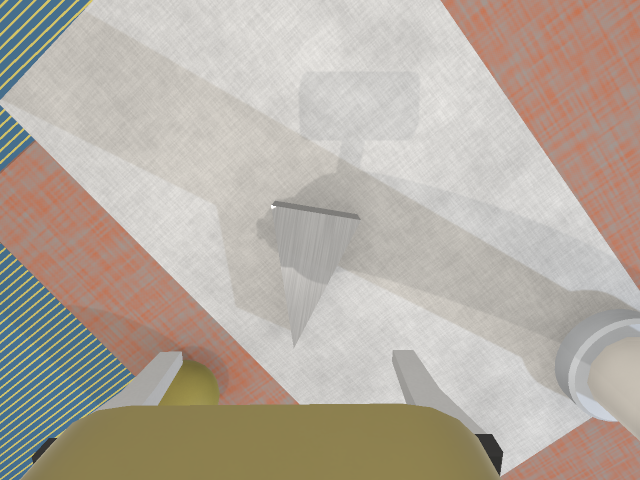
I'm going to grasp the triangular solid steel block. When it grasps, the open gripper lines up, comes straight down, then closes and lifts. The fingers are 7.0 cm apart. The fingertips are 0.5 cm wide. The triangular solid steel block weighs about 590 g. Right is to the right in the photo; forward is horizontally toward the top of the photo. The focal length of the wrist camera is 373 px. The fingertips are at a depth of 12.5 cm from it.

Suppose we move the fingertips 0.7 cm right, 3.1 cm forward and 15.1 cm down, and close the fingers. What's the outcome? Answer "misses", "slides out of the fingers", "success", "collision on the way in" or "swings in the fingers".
slides out of the fingers

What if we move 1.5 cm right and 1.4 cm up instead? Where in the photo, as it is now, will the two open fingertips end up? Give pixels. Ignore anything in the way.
(217, 382) and (452, 380)

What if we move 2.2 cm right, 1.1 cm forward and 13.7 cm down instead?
(283, 234) and (385, 234)

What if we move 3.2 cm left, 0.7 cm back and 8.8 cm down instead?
(181, 284) and (305, 284)

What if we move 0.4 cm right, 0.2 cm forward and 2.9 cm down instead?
(216, 313) and (388, 311)

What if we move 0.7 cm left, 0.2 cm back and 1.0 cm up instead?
(149, 379) and (376, 377)

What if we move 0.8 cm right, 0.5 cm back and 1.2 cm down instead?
(217, 351) and (407, 349)

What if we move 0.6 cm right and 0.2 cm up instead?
(199, 359) and (412, 358)

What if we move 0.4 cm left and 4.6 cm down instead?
(208, 302) and (363, 301)
